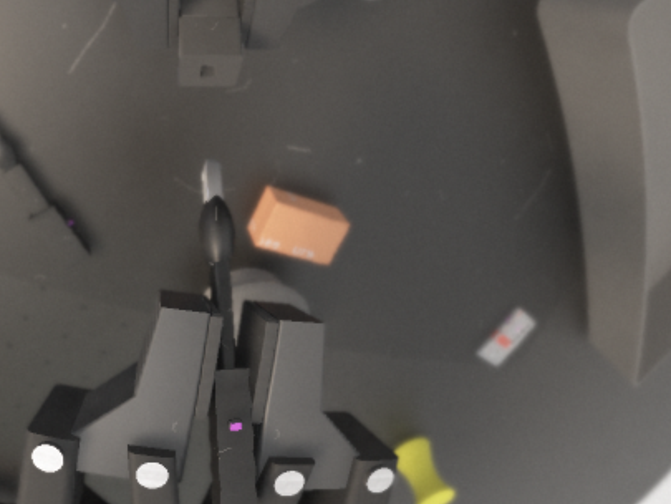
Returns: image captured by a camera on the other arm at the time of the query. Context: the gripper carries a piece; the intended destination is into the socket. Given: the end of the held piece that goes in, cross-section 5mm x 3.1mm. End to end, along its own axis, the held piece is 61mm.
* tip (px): [211, 163]
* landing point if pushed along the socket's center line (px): [207, 68]
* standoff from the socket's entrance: 20 mm
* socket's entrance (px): [209, 71]
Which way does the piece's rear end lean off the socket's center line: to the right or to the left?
right
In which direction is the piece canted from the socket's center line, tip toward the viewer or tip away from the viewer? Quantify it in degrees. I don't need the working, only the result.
away, 13°
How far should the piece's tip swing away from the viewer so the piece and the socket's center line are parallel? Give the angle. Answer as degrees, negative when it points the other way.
-13
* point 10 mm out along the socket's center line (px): [210, 117]
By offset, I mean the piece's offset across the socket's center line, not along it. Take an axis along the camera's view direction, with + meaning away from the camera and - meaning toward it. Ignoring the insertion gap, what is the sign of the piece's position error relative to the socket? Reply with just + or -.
-
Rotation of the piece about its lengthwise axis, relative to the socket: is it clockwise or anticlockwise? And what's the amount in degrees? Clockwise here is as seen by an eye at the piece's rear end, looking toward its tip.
Can't tell exactly from this view: probably between 9° clockwise and 20° anticlockwise. I'd look again from closer, or from another side.
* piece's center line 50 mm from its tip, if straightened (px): [215, 435]
